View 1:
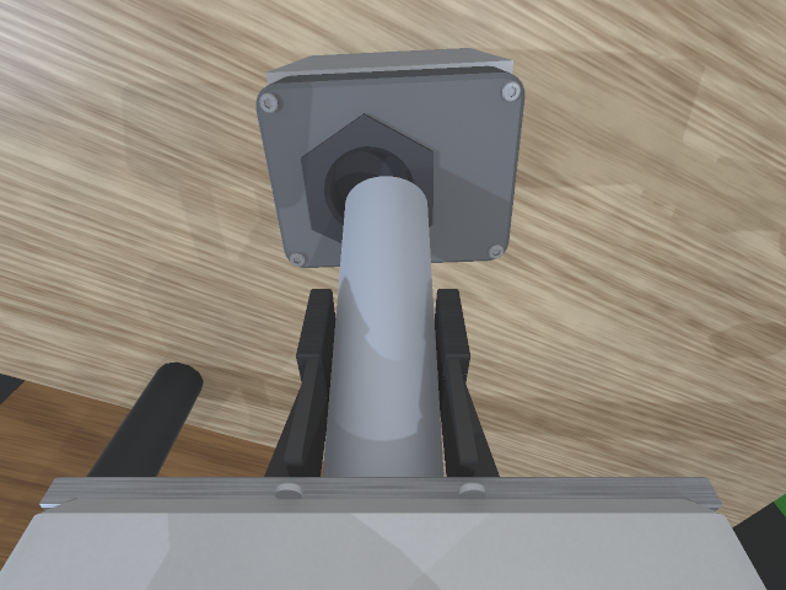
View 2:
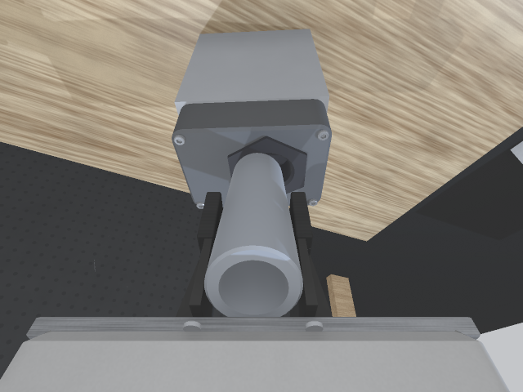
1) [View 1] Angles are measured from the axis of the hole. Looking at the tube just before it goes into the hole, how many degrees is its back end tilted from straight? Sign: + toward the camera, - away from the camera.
-25°
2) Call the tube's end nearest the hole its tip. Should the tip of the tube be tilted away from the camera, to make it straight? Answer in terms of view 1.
Yes
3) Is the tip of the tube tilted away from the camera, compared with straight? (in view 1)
No
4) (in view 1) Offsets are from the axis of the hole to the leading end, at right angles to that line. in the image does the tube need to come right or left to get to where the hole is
left
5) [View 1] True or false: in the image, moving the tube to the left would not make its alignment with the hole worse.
True
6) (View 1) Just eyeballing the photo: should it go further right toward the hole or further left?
It should go further left.
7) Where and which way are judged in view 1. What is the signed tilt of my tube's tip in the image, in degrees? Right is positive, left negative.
-2°
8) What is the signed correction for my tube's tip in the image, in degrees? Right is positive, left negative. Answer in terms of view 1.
2°
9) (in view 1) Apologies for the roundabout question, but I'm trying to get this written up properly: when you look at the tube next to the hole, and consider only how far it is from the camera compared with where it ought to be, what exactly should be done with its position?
Move it closer to the camera
